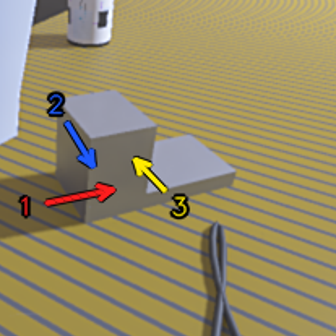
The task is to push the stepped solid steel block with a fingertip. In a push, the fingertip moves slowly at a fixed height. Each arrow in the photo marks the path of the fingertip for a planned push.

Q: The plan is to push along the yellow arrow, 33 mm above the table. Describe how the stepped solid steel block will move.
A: It slides along with almost no turn.
